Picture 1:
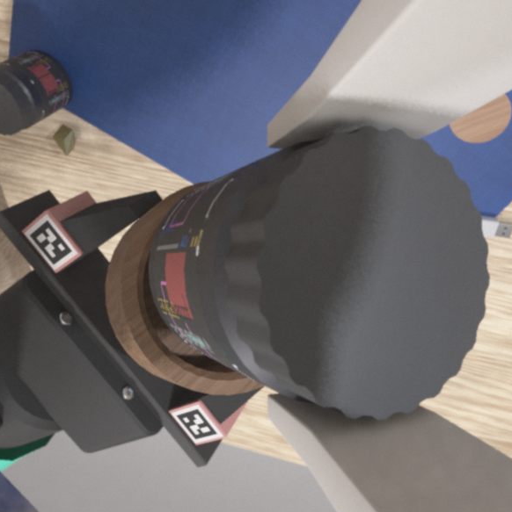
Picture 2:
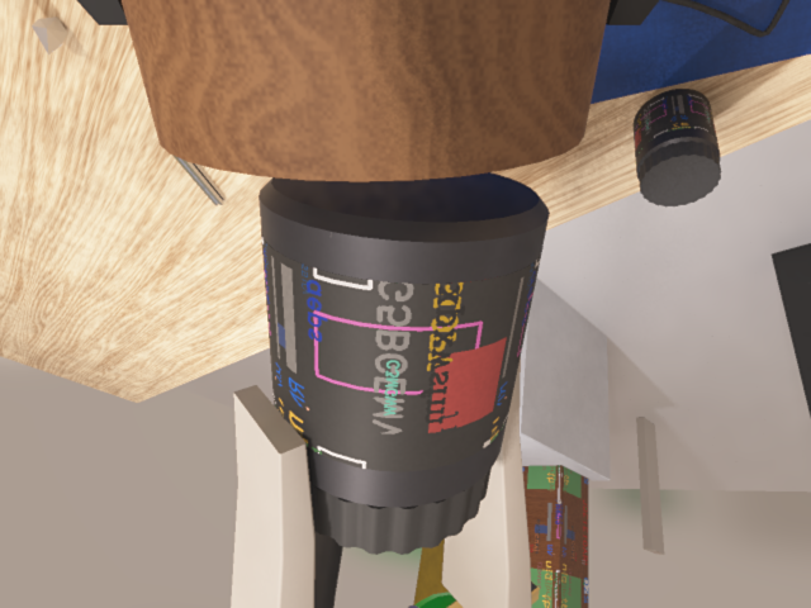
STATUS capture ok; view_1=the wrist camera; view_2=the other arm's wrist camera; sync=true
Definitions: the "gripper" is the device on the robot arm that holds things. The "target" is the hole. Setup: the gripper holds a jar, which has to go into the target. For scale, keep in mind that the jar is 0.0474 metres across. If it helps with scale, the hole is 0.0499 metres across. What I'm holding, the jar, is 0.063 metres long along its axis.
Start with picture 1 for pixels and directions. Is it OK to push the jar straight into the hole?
Not yet. Swing the jar's tail end 6 degrees up in the image and 3 degrees away from the camera, pivoting on its leading end. Shift the jar 4.3 mm down in the image and 2.0 mm away from the camera. Then push it straight in.
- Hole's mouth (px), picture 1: (232, 285)
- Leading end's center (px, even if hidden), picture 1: (236, 268)
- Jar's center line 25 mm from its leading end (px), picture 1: (278, 269)
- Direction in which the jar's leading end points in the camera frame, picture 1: [-0.48, 0.00, 0.88]
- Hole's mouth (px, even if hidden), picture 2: (375, 121)
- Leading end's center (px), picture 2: (406, 182)
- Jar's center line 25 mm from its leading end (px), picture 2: (397, 315)
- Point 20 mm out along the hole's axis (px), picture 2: (379, 239)
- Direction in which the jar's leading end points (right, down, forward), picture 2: [0.06, -0.89, -0.45]
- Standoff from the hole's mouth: 9.8 mm
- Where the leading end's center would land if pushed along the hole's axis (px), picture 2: (406, 121)
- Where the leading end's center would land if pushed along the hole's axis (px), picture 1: (223, 272)

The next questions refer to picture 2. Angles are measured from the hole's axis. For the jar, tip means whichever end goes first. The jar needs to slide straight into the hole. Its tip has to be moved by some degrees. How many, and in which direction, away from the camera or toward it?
5 degrees, toward the camera.

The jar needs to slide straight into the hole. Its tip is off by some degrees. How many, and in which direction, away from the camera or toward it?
5 degrees, away from the camera.

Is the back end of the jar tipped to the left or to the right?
left

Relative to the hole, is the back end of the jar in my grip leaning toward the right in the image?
No
